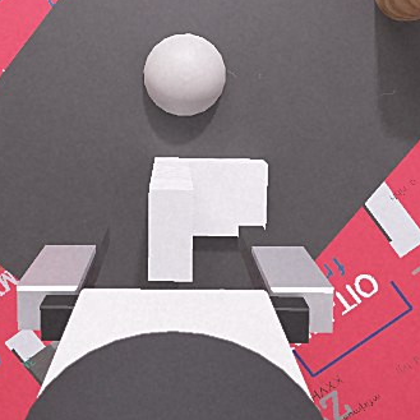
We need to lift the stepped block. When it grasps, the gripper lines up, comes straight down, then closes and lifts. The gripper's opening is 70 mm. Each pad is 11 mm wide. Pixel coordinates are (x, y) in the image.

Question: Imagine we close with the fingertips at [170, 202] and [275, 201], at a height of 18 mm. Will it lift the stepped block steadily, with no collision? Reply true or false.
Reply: false
